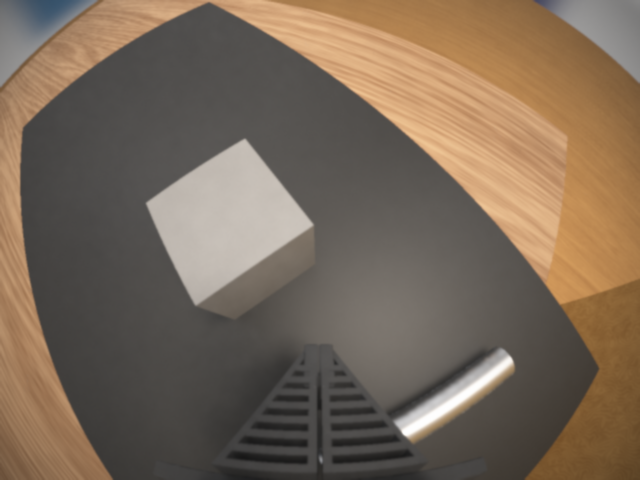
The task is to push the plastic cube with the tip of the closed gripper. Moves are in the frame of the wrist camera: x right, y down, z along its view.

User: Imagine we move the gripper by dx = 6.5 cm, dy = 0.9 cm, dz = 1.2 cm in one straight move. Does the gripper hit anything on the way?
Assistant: No
